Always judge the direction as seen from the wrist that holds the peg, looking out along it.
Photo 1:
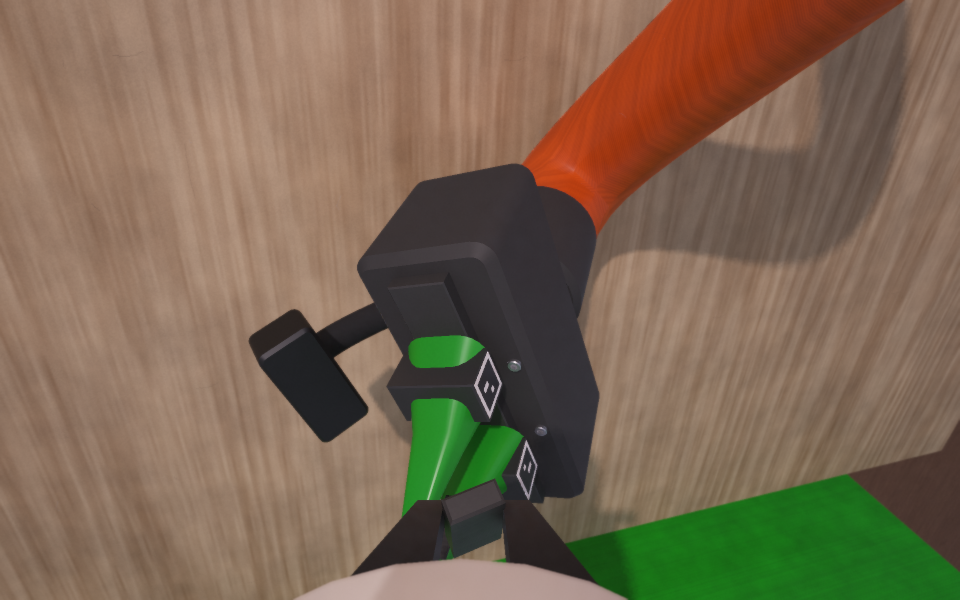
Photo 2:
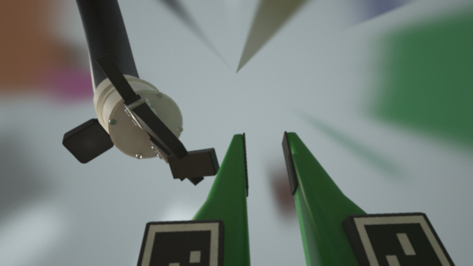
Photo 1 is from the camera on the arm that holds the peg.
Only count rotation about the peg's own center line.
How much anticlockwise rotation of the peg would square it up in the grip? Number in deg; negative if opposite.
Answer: -22
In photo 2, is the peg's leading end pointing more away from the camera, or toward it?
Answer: Toward
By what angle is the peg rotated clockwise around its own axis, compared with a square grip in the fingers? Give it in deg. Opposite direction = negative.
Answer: -22
